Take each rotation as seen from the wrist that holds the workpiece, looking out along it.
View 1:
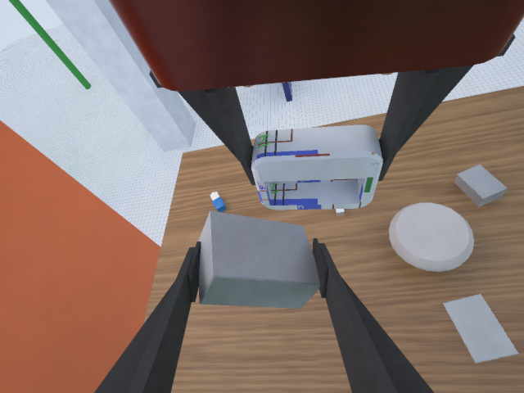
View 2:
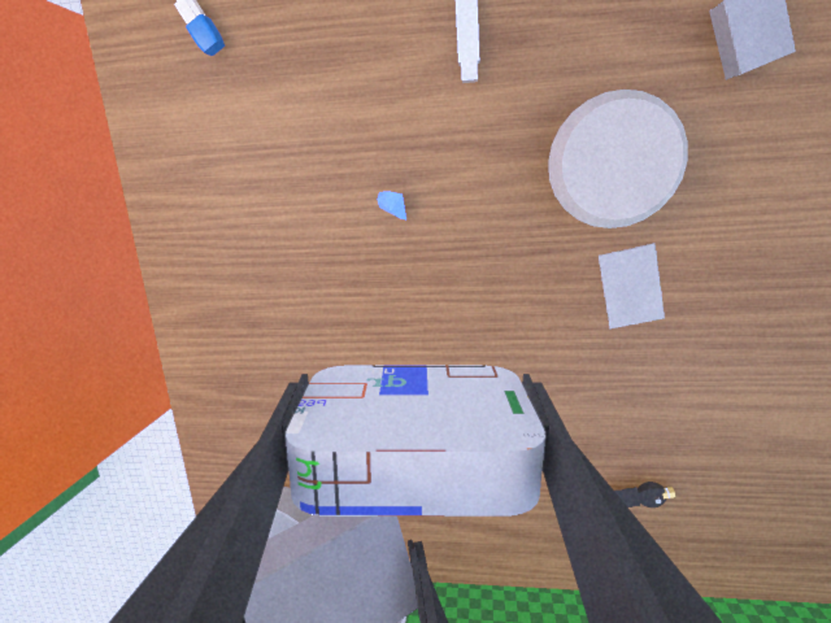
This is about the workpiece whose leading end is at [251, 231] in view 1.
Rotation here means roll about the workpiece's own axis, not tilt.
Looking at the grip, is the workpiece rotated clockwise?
yes

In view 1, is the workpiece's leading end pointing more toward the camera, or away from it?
away

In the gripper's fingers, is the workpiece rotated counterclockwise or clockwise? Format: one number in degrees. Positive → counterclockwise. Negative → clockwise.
-22
